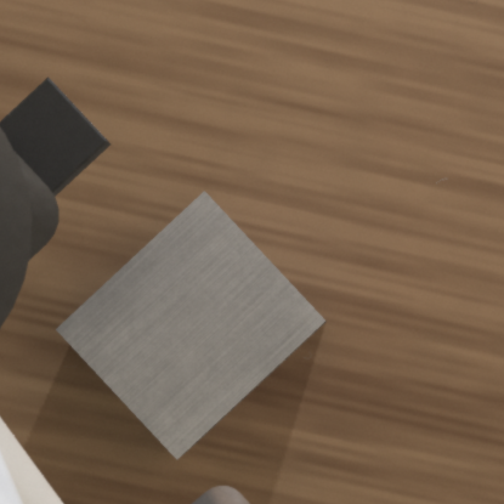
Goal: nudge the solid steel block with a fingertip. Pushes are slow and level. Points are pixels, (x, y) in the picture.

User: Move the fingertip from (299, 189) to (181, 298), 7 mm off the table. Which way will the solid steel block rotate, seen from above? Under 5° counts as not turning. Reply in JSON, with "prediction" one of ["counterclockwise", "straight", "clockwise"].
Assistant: {"prediction": "counterclockwise"}
